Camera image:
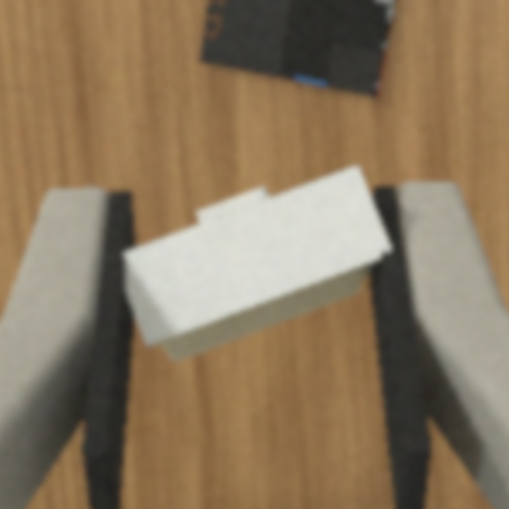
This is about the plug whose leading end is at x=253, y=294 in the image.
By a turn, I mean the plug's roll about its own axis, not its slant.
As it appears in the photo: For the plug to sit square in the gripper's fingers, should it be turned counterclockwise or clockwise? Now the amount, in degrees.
19.9 degrees clockwise
